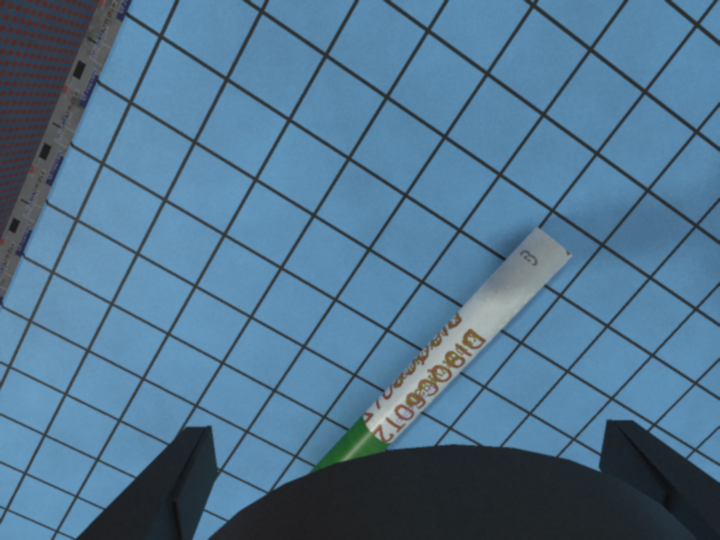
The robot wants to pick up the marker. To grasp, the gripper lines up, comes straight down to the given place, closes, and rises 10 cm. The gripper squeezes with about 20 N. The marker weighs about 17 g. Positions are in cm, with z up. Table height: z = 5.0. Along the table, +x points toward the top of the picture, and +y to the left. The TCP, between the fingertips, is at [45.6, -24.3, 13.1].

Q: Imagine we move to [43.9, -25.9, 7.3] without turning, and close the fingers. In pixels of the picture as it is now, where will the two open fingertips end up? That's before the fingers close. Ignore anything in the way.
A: [309, 378] and [562, 374]

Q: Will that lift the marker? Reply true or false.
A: false
